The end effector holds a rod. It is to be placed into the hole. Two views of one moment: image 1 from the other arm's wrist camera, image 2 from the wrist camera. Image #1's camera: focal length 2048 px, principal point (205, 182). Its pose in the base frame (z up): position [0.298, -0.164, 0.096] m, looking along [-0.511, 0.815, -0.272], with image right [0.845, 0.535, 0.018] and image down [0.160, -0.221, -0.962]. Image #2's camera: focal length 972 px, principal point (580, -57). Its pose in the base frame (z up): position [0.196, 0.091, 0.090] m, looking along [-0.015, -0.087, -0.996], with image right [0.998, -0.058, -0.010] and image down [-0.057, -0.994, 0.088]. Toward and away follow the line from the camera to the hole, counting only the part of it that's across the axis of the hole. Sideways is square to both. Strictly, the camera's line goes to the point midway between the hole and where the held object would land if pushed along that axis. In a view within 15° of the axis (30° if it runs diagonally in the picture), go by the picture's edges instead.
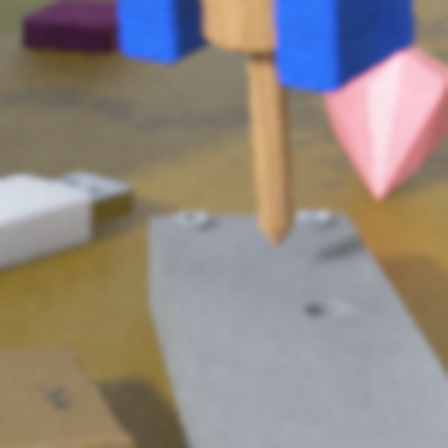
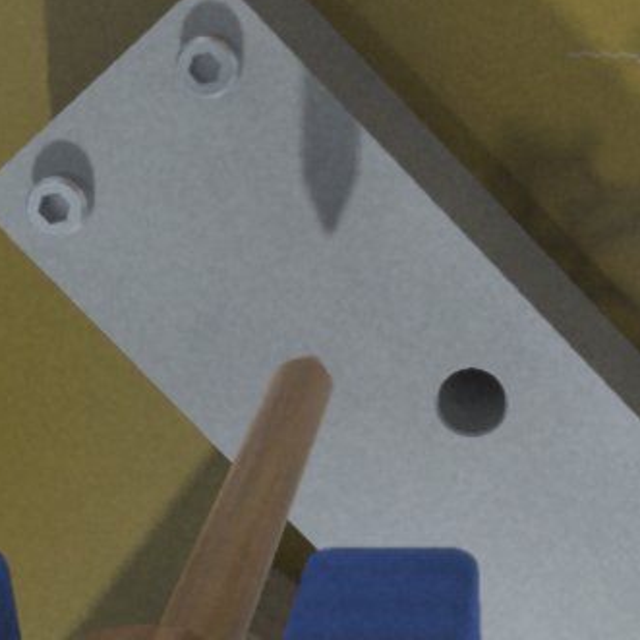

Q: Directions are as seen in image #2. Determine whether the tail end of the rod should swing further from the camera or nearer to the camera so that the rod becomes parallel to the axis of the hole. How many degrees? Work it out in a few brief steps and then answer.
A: If it were straight, the rod would be seen about 32° from end-on
It's seen about 39° from end-on
Its tail end leans 39 - 32 = 7° further from the camera, so its tip points nearer to the camera
=> nearer, 7°
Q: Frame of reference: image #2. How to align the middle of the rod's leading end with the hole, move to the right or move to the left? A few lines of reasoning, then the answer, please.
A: Tip at (312, 361), hole at (471, 401)
Gap along the axis ≈ 4.7 mm
Pushed straight in, it lands at (328, 332)
Its miss has a component of 158.6 px to the left
Scale that way ≈ 11.99 px/mm
Offset = 158.6 / 11.99 = 13.2 mm
=> right
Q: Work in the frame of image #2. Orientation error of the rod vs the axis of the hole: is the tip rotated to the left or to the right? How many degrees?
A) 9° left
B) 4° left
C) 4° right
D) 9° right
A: B
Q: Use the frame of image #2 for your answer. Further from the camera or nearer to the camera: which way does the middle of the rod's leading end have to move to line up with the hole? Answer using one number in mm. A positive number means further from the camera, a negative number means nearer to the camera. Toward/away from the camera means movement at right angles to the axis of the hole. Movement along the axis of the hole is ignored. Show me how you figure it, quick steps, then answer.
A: Image #2: tip at (312, 361), hole at (471, 401)
Image #1: tip at (277, 243), hole at (329, 309)
Let g be the gap along the axis, d the offset away from image #2's camera, and s the offset to the right in image #2
s ≈ -13.2 mm
In image #2 it looks -0.5 mm out along the axis: 0.51 g + 0.85 d + 0.12 s = -0.5
In image #1 it looks 8.1 mm out along the axis: 0.94 g - 0.2 d - 0.26 s = 8.1
Solving: g = 4.6 mm, d = -1.5 mm
=> 1.5
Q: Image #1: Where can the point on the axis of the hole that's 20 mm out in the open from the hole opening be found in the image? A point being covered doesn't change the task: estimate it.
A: (335, 152)
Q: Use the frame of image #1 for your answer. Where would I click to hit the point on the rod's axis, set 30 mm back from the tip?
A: (265, 22)
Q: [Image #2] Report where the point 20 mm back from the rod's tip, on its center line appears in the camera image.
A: (220, 585)
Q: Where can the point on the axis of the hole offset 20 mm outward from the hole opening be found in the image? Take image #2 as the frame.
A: (433, 578)
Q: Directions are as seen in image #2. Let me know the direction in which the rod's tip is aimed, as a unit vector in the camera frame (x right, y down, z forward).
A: [0.00, -0.24, 0.97]
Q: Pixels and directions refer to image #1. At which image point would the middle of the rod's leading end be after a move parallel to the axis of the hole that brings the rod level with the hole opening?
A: (276, 278)
